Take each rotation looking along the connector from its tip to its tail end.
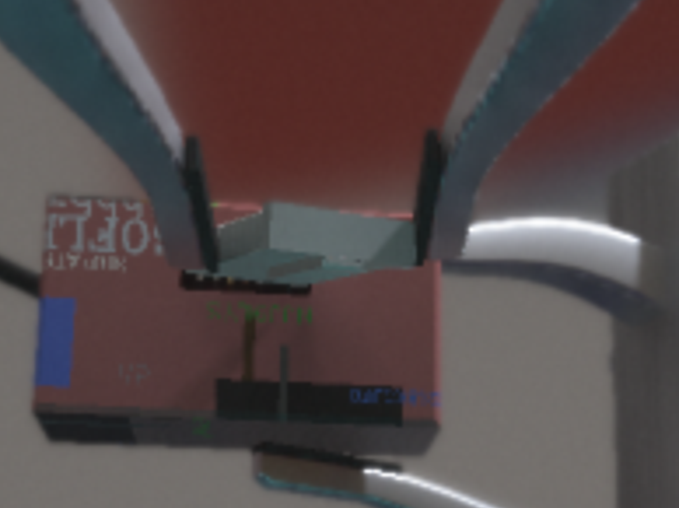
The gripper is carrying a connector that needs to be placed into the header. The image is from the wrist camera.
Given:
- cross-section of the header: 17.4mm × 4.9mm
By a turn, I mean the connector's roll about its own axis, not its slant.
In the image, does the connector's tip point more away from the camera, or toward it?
Away
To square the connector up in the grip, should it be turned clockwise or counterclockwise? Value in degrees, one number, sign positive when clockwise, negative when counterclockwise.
5.0
